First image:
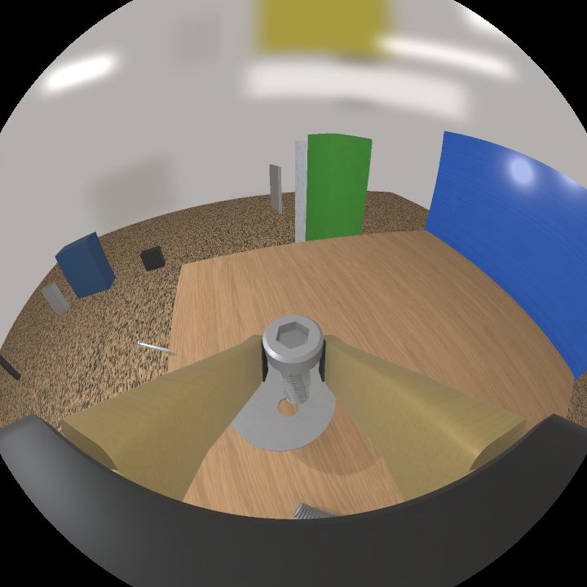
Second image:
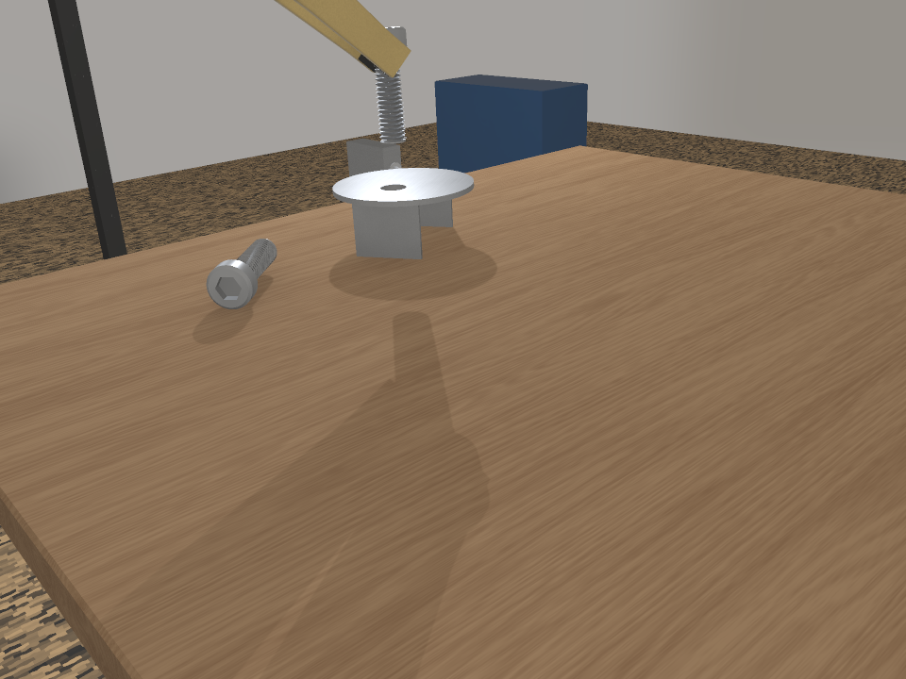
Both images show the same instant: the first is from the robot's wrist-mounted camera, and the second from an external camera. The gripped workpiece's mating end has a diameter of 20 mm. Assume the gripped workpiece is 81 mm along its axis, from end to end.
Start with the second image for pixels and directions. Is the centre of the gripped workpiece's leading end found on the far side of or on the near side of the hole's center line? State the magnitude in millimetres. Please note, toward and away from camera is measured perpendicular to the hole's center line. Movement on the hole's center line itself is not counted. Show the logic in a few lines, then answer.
The second image: bottom at (393, 142), hole at (393, 187)
The first image: bottom at (297, 394), hole at (288, 407)
Let g be the gap along the axis, d the offset away from the second image's camera, and s the offset to the right in the second image
s ≈ 2.3 mm
In the second image it looks 33.6 mm out along the axis: 0.97 g + 0.23 d = 33.6
In the first image it looks 8.1 mm across the axis (right is positive): -0.92 d + 0.39 s = 8.1
Solving: g = 36.5 mm, d = -7.8 mm
So: near side, 7.8 mm

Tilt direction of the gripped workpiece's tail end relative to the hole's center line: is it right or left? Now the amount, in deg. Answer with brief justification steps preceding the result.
Bottom at (393, 142)
30 mm back along its center line: (389, 100)
If it were straight, that would be at (390, 101)
The difference has a component of 0.5 px left
At about 1.36 px/mm, that's 0.5 / 1.36 = 0.4 mm
Its tail end leans asin(0.4 / 30) = 1° that way, so its bottom points right
So: left, 1°

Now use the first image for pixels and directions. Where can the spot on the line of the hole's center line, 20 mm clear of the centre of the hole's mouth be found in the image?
(287, 400)

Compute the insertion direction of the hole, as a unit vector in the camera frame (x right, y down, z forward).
[0.00, 0.76, 0.66]

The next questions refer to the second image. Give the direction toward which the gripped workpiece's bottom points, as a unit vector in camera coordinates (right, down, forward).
[0.06, 0.93, 0.36]

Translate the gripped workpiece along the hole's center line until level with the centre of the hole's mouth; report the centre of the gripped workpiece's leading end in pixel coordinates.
(396, 189)

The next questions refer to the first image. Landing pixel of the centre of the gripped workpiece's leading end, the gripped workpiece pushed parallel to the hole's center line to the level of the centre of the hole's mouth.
(296, 407)

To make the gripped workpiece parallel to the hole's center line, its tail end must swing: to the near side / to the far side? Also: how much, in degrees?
0°
